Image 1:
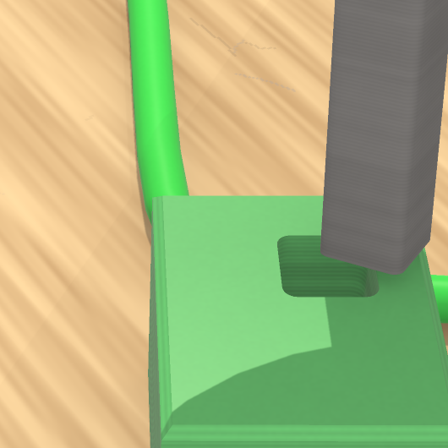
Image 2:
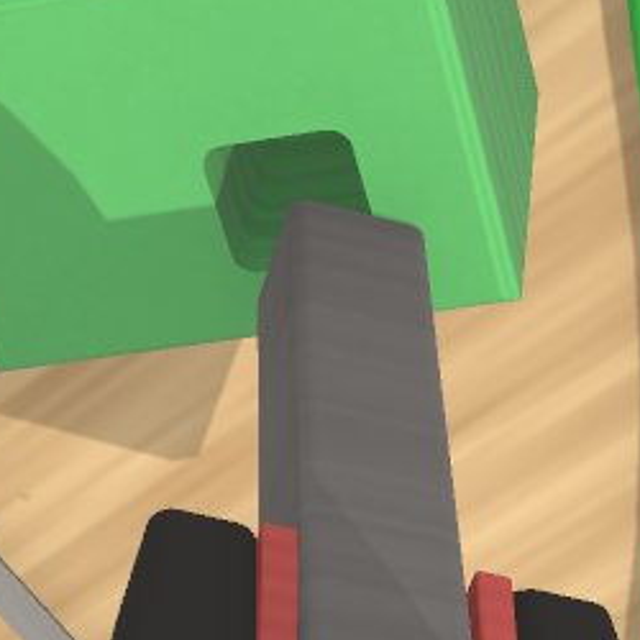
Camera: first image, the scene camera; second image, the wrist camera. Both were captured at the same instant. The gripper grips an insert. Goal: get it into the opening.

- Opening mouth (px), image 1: (327, 265)
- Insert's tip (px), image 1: (375, 245)
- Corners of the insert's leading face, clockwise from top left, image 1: (352, 214), (433, 236), (399, 276), (316, 253)
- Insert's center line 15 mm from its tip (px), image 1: (383, 135)
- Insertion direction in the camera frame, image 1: [0.02, 0.77, 0.64]
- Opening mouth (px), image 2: (291, 202)
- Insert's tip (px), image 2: (340, 271)
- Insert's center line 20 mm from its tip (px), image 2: (349, 427)
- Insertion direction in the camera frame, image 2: [0.11, -0.55, 0.83]
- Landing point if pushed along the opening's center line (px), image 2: (342, 262)
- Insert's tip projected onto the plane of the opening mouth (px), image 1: (374, 252)
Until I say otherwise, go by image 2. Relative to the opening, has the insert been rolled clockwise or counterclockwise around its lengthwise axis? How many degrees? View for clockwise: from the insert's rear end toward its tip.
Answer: Clockwise, 30 degrees
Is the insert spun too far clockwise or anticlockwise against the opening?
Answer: clockwise
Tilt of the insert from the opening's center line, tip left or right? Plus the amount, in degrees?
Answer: Left, 7 degrees
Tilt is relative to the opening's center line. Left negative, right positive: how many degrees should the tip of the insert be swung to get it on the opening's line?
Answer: 7°
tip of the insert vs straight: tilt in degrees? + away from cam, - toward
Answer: +4°
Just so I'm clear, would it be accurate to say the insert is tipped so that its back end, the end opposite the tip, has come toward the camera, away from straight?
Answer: Yes
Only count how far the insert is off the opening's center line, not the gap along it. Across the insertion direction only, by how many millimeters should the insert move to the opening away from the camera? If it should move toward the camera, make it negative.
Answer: -4.4 mm
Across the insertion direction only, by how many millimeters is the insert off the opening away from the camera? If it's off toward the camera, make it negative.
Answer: +4.4 mm
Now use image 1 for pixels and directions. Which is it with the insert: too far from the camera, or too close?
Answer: Too far from the camera, 3.5 mm.
